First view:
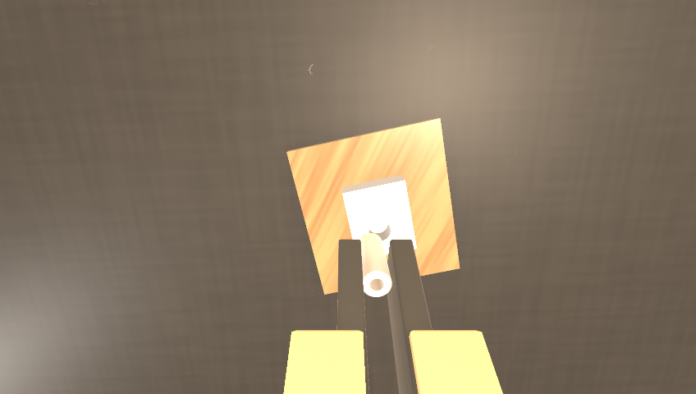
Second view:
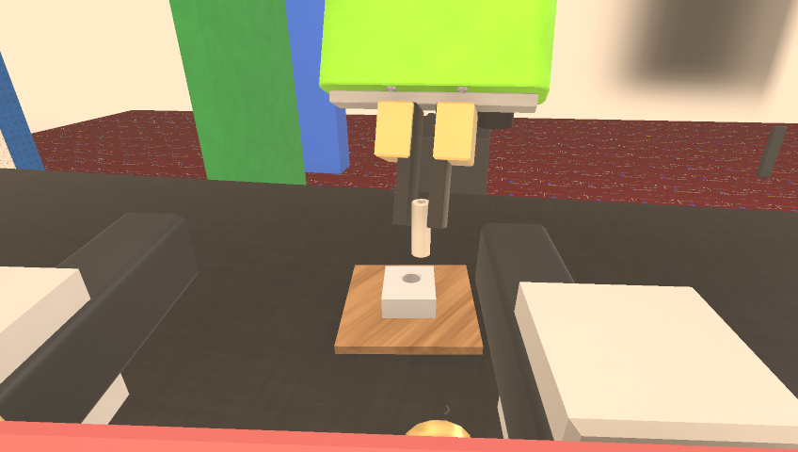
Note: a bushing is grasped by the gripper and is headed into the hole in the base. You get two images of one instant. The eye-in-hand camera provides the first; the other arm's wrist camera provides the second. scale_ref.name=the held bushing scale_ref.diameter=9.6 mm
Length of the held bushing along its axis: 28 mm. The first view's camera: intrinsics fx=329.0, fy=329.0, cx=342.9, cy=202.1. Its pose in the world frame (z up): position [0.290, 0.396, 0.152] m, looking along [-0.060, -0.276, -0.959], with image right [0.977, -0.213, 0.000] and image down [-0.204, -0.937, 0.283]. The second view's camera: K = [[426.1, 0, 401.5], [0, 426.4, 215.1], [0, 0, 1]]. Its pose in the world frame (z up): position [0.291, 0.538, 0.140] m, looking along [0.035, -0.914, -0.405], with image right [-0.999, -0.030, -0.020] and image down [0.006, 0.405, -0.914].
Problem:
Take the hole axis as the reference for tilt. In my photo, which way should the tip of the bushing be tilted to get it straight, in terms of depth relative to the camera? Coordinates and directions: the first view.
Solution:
Away from the camera
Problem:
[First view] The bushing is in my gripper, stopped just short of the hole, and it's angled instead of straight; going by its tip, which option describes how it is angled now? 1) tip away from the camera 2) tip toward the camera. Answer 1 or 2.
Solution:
2
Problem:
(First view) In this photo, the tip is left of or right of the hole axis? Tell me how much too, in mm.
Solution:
left, 5.2 mm
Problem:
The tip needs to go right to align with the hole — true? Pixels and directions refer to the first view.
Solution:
yes
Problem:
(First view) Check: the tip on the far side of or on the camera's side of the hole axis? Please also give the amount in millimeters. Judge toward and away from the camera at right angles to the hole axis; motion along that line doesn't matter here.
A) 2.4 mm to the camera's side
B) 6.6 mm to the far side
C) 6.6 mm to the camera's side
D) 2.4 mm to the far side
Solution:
A
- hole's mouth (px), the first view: x=380, y=231
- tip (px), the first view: x=370, y=243
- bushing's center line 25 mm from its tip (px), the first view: x=375, y=278
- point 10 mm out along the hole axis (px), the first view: x=382, y=240
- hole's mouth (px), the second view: x=411, y=276
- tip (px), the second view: x=420, y=253
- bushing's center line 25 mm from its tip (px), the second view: x=421, y=208
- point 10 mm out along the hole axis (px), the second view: x=410, y=260
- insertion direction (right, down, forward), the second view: [0.02, 0.91, 0.40]
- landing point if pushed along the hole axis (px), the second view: x=420, y=279
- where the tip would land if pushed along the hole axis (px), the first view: x=367, y=229
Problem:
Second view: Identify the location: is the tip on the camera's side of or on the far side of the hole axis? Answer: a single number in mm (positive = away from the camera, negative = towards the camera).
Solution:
-2.3
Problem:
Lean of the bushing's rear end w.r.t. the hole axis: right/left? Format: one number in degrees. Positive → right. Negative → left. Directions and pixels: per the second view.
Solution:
0.7
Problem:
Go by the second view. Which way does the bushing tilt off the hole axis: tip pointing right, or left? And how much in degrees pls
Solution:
left, 0.7°
